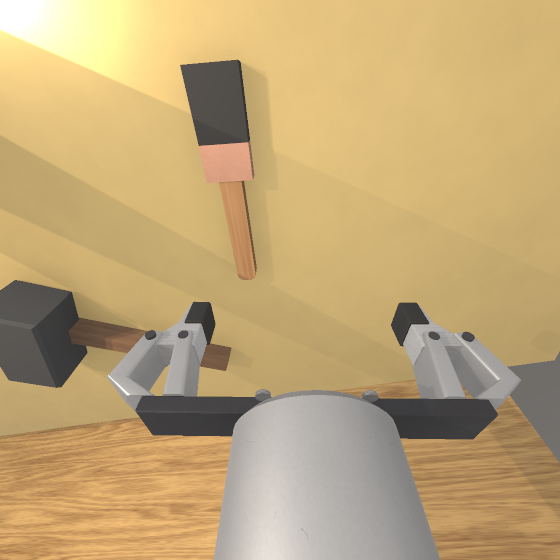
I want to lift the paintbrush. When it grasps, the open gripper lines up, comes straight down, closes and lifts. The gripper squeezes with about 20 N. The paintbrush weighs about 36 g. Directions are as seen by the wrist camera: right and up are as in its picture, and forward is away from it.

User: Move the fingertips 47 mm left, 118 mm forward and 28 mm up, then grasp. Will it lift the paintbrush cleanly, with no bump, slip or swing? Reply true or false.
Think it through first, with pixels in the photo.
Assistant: Open fingertips: [198, 270] and [295, 270]
Their height above the table: 6 mm
Way in: clear.
The fingers overlap it by 6 mm from their tips.
Width at the pads: 17 mm
Once gripped, the pads press on it head-on.
Weight: about 36 g
Center of mass: [231, 179], 89 mm horizontally from the middle of where it's gripped
The pads can hold that.
Answer: true

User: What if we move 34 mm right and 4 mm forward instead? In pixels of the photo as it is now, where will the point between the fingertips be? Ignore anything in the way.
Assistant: [363, 313]

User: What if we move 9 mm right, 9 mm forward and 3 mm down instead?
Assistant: [316, 316]

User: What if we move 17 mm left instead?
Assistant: [271, 314]

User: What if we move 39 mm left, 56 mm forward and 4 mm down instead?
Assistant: [246, 309]

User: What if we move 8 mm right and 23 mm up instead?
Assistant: [317, 272]

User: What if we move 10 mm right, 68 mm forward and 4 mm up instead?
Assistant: [307, 298]

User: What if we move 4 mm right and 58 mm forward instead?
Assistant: [301, 304]

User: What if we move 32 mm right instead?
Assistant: [361, 314]
